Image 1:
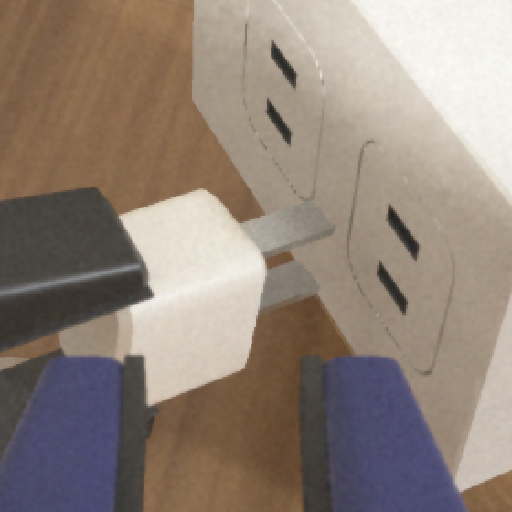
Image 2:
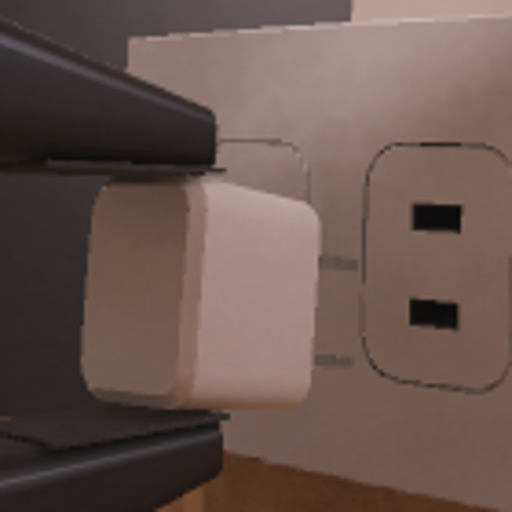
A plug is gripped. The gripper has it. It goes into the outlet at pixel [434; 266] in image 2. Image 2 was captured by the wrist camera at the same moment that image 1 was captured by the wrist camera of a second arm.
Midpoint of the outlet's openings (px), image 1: (397, 260)
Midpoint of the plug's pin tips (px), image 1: (316, 246)
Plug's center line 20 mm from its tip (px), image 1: (202, 287)
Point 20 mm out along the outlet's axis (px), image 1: (272, 307)
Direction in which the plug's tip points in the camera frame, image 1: [0.85, -0.30, 0.44]
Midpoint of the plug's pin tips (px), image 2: (338, 313)
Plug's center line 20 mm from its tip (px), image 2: (241, 301)
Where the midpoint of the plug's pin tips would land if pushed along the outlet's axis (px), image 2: (367, 310)
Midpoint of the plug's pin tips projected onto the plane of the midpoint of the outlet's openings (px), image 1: (352, 233)

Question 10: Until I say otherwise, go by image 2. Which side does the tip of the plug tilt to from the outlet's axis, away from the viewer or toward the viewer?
Away

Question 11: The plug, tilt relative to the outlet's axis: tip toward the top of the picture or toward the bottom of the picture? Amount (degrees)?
7 deg down

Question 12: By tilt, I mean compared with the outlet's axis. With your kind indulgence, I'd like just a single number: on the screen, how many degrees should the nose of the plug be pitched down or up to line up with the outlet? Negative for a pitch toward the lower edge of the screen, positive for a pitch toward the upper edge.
+7°

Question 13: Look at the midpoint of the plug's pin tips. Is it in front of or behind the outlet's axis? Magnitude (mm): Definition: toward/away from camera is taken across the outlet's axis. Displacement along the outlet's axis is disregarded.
12.5 mm behind

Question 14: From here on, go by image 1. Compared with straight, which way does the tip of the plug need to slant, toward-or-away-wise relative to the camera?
Toward the camera

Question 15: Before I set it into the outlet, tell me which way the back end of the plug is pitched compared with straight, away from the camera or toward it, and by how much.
Toward the camera by 10°
